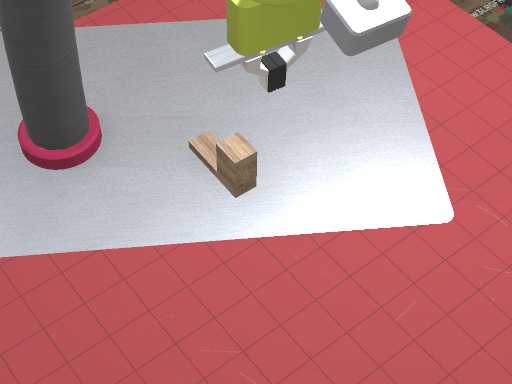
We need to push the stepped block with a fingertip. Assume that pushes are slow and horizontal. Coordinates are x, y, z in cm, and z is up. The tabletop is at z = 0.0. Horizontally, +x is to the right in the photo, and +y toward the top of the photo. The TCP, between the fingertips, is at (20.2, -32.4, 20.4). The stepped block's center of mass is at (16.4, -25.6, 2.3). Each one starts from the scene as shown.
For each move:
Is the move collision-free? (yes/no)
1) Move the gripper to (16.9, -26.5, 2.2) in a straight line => no
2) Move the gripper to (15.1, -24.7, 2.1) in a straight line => no
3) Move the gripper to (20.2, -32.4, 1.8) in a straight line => yes
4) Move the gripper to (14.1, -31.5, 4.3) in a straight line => yes
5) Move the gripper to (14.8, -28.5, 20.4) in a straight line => yes
